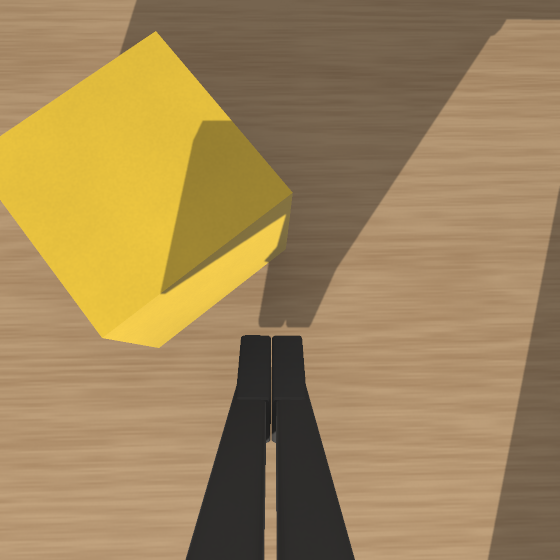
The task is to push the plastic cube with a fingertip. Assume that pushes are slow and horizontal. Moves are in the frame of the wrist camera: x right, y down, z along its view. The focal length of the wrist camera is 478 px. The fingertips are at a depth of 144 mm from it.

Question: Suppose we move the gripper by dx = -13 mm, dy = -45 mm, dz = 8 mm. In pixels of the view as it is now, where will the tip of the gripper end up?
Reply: [230, 211]

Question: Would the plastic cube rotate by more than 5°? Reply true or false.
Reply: true

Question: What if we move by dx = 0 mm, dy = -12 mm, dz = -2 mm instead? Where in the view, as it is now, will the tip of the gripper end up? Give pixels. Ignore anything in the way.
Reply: [271, 318]

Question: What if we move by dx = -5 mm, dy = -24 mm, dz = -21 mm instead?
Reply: [249, 275]

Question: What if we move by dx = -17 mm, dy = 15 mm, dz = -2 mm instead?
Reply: [213, 409]
